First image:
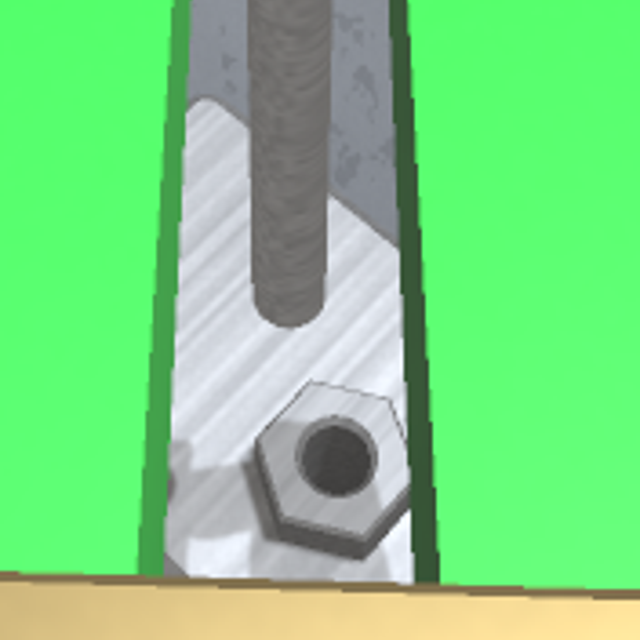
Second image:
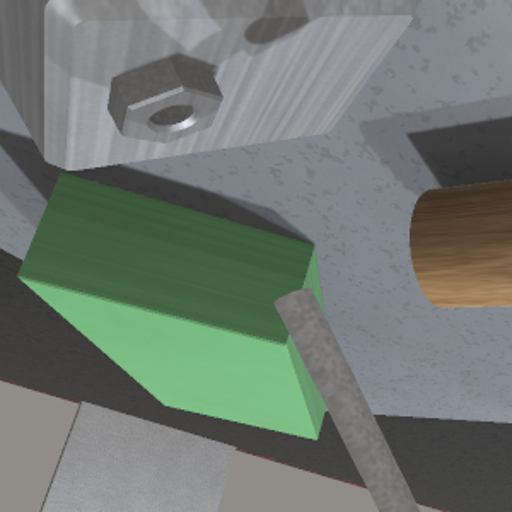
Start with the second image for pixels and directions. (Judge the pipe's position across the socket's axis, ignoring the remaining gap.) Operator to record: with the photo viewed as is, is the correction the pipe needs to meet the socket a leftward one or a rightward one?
Leftward
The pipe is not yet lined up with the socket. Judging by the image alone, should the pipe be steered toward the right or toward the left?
Toward the left
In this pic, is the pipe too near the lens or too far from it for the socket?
Too near
